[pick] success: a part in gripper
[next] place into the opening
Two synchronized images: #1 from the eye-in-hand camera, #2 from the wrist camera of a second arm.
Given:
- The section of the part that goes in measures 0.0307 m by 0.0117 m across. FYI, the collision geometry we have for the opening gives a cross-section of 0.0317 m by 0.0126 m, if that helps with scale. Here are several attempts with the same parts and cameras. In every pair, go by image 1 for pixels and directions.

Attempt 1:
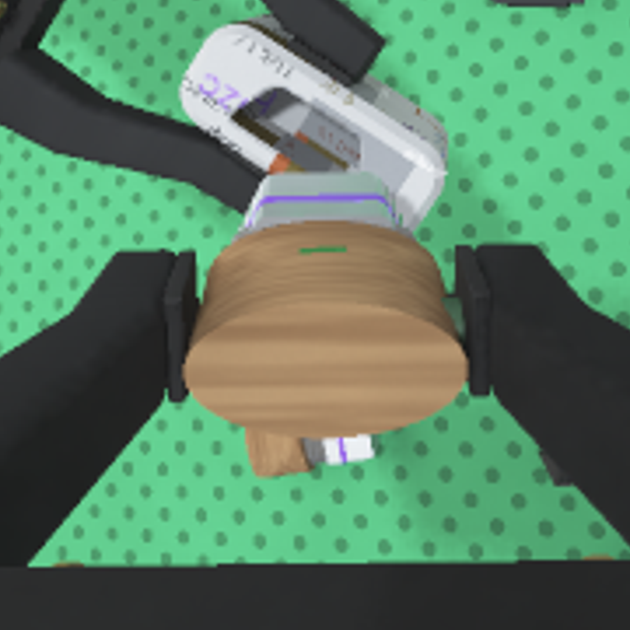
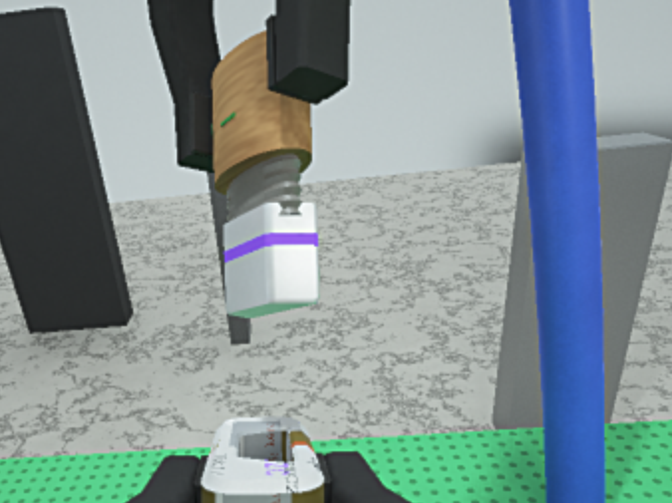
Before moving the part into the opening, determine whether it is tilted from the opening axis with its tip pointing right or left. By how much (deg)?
left, 8 degrees
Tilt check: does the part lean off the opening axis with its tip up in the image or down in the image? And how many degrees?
up, 5 degrees
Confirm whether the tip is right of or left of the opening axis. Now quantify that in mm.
right, 8.4 mm

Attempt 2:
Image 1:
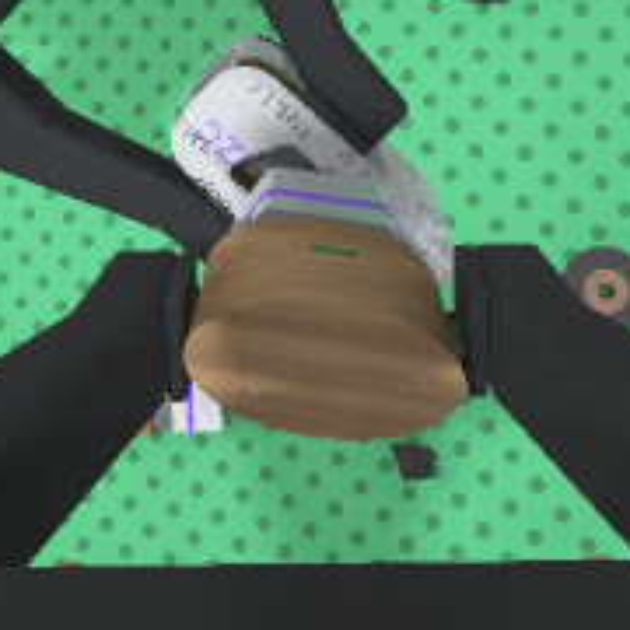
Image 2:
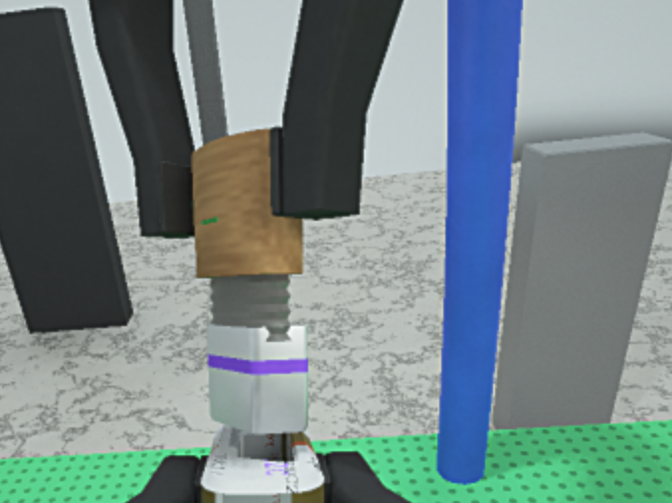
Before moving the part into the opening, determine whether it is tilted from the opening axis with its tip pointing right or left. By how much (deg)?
0 degrees
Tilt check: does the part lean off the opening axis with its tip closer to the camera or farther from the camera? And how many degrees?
0 degrees
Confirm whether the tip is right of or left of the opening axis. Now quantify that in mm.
right, 2.3 mm

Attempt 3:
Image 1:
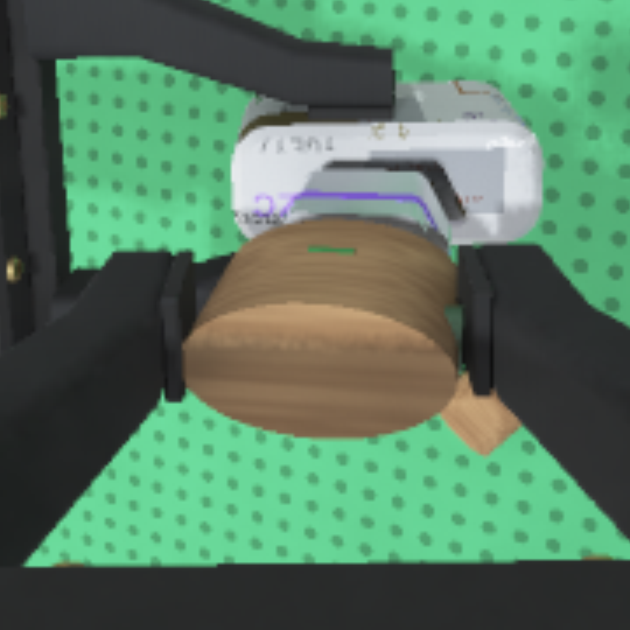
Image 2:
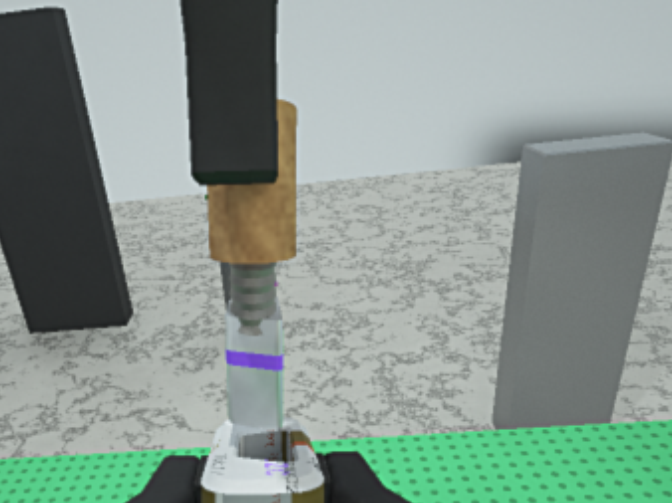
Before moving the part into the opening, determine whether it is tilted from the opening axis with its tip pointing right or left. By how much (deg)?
right, 9 degrees
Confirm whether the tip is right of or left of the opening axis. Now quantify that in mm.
left, 3.2 mm
